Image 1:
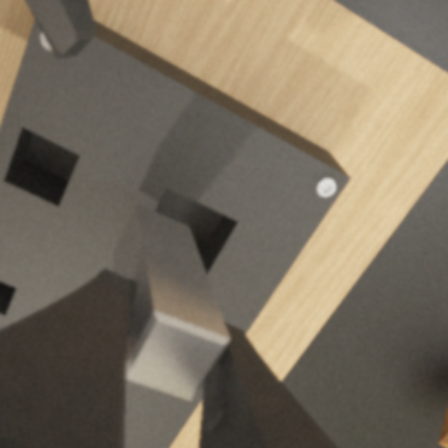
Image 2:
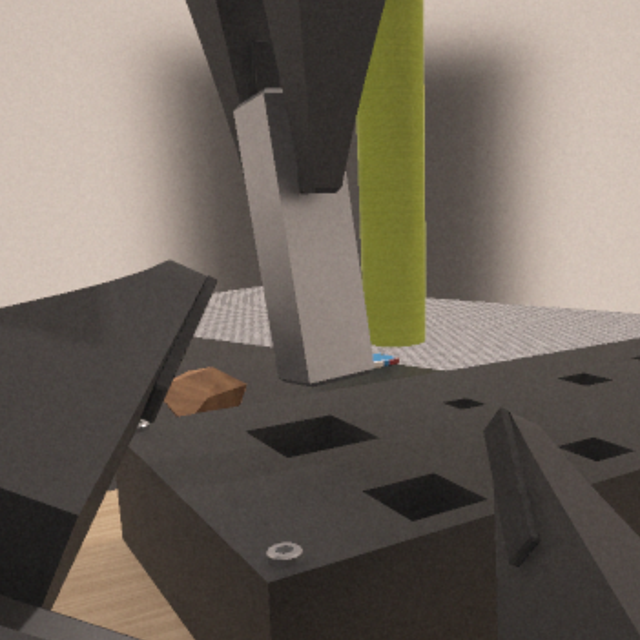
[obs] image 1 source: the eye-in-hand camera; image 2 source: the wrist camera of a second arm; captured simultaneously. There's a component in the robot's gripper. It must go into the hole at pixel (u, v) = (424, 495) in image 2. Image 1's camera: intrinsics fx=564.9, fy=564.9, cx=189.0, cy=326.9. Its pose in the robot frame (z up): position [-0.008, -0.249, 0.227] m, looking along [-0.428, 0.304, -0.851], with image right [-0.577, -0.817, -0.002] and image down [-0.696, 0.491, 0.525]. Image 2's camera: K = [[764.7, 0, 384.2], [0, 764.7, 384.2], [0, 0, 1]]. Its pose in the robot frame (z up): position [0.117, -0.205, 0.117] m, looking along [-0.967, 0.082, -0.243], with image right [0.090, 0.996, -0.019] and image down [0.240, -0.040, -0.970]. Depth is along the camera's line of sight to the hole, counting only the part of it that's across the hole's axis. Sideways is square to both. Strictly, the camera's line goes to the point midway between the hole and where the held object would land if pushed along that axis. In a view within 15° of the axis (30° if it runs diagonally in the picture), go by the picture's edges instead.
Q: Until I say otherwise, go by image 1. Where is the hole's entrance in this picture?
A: (41, 168)

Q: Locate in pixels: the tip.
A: (150, 238)

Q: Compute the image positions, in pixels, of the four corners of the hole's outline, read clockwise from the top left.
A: (22, 126), (80, 155), (59, 207), (3, 181)

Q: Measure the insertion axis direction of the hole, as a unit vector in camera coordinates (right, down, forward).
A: [0.00, -0.52, 0.85]

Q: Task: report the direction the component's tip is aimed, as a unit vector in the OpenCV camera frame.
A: [-0.14, -0.52, 0.85]

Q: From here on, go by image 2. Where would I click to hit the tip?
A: (326, 378)

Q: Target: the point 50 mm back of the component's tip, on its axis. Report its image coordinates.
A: (290, 152)

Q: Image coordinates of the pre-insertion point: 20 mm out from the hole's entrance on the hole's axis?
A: (423, 396)

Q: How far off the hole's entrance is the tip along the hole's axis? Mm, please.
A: 16.7 mm

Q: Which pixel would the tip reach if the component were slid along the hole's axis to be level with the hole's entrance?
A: (328, 448)

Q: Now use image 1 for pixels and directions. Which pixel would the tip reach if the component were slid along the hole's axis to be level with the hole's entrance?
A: (153, 217)

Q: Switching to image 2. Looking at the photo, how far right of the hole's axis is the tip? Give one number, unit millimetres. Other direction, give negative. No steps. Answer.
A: -19.9

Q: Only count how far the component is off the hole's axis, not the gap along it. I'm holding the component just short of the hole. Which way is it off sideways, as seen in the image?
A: Left.

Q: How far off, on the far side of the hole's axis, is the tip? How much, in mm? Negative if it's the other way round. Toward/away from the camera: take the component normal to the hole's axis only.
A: +30.1

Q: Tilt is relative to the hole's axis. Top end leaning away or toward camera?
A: away

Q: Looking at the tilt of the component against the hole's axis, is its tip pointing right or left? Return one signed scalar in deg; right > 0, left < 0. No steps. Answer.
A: +6.8

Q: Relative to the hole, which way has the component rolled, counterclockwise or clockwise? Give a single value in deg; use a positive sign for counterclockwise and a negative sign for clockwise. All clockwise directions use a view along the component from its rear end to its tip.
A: 0.0
